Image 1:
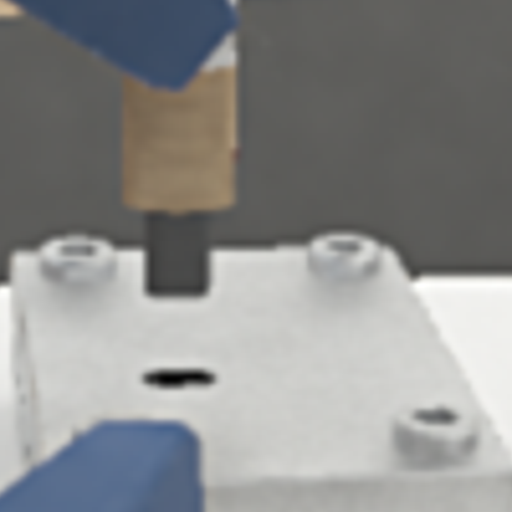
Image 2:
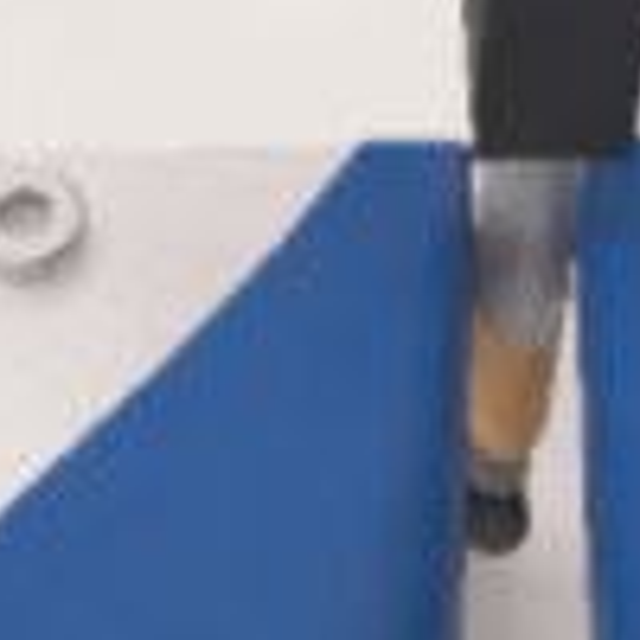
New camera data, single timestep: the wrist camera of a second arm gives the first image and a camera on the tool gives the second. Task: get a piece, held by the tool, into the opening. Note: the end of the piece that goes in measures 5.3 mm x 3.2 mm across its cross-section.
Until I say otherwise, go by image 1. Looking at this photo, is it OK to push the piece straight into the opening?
Yes. It's lined up and straight, so push it straight in.

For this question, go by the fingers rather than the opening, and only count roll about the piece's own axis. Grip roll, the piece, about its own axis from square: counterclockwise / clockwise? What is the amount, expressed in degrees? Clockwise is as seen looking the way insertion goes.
counterclockwise, 3.5°
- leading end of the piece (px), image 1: (176, 293)
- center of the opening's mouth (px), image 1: (179, 378)
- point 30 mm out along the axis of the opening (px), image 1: (184, 0)
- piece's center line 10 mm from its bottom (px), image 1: (178, 169)
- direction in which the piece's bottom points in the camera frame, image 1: [-0.08, 0.92, 0.38]
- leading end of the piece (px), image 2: (497, 449)
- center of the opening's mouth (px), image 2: (492, 504)
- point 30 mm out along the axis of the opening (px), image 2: (528, 210)
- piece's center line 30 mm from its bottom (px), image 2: (536, 126)
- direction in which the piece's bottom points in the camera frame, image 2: [-0.08, 0.54, 0.84]
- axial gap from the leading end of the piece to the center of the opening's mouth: 7.1 mm
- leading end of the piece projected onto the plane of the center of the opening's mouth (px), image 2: (490, 509)
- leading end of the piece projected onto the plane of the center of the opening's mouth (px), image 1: (175, 377)
